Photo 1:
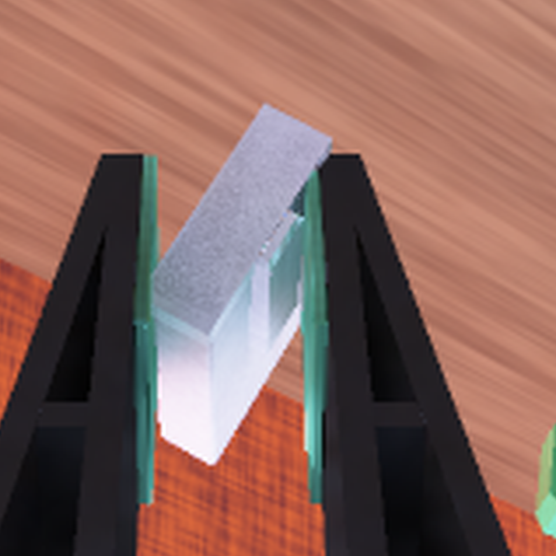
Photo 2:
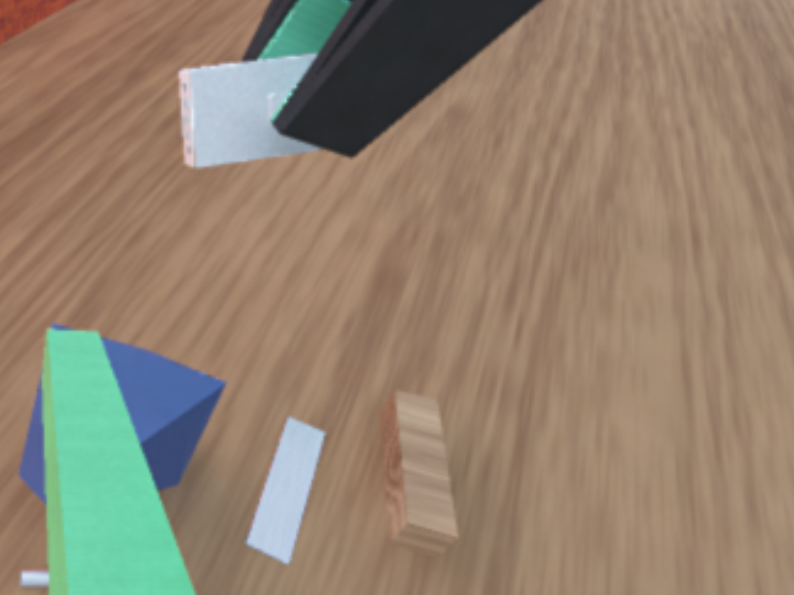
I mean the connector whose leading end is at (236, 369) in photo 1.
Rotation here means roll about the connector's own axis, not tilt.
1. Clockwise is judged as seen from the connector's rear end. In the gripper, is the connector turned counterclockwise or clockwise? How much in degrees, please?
Clockwise, 31°

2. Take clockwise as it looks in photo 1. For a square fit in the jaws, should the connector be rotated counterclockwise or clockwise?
Counterclockwise
